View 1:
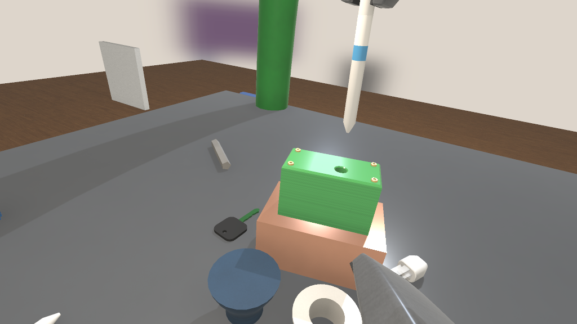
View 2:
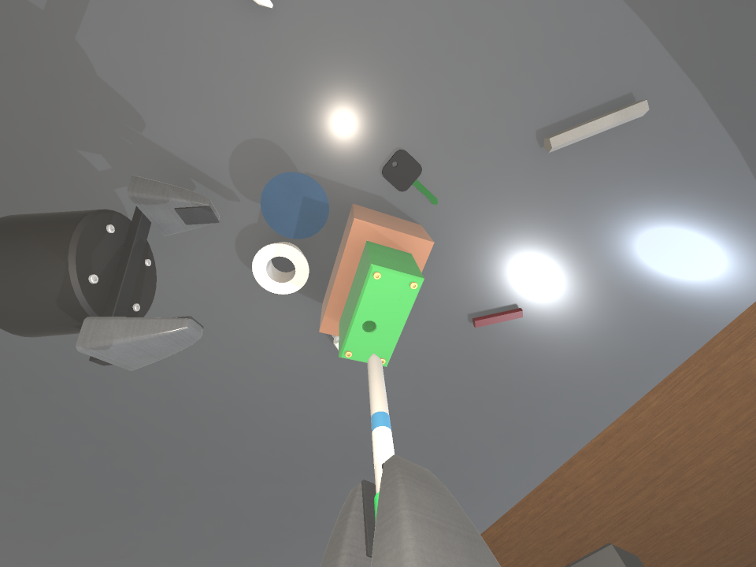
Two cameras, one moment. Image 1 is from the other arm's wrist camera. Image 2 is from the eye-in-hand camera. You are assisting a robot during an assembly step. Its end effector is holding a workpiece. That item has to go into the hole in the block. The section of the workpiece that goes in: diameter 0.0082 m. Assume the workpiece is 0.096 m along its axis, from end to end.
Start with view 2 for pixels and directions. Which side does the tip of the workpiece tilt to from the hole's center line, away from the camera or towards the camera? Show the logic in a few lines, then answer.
If it were straight, the workpiece would be seen about 38° from end-on
It's seen about 35° from end-on
Its back end leans 38 - 35 = 3° towards the camera, so its tip points away from the camera
Final answer: away
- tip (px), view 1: (347, 132)
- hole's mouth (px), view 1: (341, 169)
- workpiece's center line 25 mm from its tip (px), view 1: (353, 96)
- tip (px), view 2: (373, 355)
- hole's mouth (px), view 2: (369, 327)
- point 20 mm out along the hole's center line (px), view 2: (371, 345)
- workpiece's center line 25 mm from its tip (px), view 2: (376, 384)
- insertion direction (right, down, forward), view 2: [-0.09, -0.44, 0.90]
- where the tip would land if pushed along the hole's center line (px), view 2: (370, 326)
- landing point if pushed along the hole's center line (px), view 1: (340, 169)
